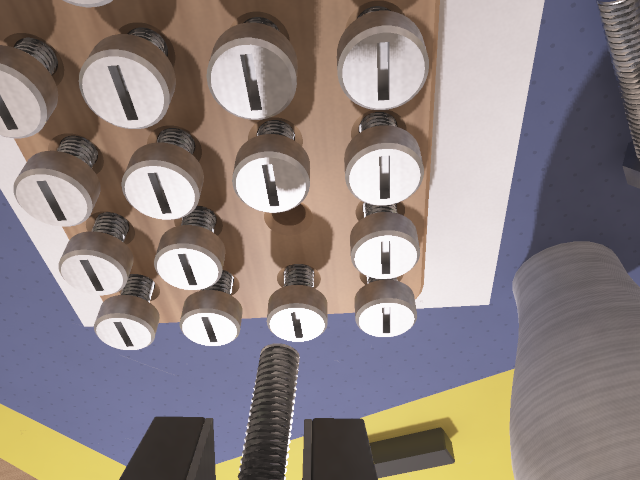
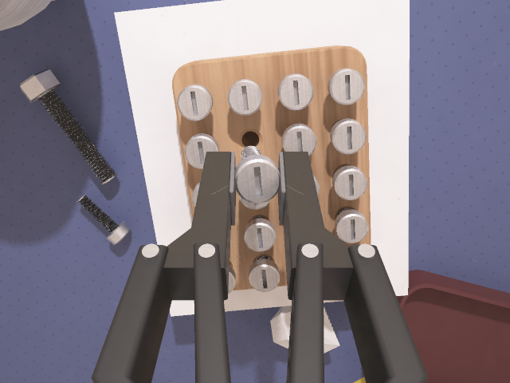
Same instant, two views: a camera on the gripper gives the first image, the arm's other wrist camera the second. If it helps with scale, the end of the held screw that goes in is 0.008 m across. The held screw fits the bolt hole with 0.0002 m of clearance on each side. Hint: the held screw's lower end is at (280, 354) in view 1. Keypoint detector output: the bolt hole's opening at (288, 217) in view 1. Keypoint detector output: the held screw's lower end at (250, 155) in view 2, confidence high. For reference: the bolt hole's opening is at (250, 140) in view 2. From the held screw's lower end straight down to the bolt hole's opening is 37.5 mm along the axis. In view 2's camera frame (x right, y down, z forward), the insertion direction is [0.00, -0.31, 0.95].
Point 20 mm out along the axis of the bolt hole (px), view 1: (284, 279)
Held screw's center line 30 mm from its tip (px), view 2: (256, 177)
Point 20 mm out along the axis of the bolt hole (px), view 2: (250, 150)
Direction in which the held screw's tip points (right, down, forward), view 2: [-0.07, -0.31, 0.95]
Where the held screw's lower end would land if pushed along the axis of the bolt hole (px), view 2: (250, 135)
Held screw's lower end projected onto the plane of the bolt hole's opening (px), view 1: (288, 225)
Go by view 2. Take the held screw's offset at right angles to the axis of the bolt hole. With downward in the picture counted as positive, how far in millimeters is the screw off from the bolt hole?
-2 mm
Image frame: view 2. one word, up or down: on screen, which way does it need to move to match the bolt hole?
down
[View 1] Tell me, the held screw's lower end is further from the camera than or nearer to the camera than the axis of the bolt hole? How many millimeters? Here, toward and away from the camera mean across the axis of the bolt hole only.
Further, 2 mm
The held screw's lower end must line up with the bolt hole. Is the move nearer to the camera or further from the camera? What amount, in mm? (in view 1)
Nearer, 2 mm
